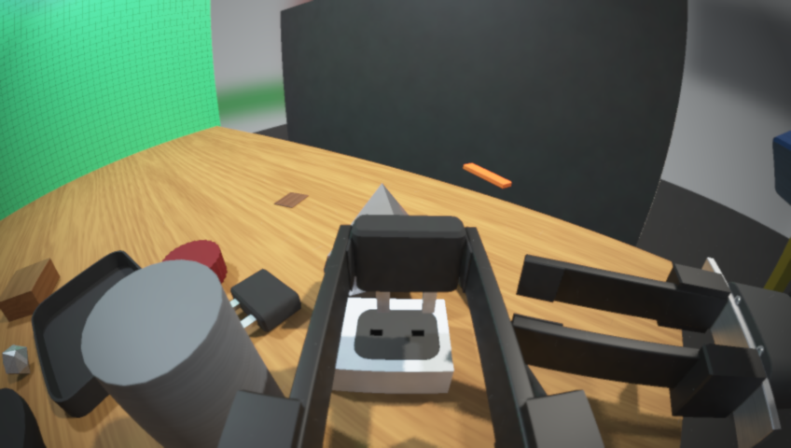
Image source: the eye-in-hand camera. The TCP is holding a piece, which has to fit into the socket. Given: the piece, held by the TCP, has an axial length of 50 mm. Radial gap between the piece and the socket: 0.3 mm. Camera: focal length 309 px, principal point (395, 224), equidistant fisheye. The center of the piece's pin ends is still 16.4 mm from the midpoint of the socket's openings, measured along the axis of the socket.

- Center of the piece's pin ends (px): (405, 310)
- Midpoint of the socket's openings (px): (397, 333)
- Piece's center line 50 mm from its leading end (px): (409, 223)
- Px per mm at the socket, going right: 1.9
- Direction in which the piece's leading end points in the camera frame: [-0.01, 0.86, 0.51]
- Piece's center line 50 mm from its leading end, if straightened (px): (409, 223)
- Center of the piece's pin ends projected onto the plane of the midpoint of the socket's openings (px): (404, 331)
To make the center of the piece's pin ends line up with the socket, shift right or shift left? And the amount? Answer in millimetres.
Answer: Left, 4.0 mm
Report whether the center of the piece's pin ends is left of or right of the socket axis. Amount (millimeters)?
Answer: Right, 4.0 mm
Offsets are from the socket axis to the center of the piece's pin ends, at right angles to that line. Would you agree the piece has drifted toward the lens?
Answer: No
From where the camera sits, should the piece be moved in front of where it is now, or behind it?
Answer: in front
